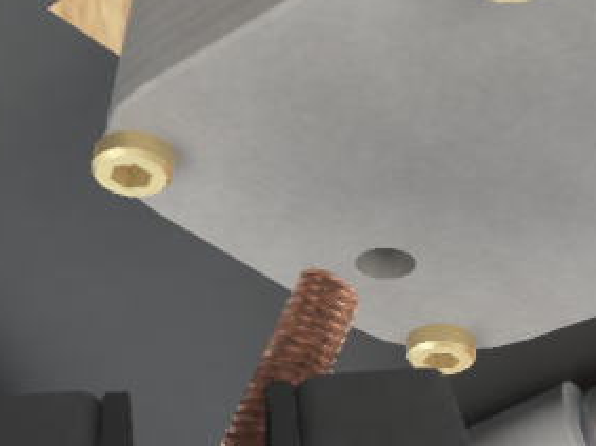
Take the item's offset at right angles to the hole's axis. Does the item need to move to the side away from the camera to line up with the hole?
Yes
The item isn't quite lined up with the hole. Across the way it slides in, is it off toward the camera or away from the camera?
toward
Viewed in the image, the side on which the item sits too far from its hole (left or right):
Left
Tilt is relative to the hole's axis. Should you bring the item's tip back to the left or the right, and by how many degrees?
The left, 22°
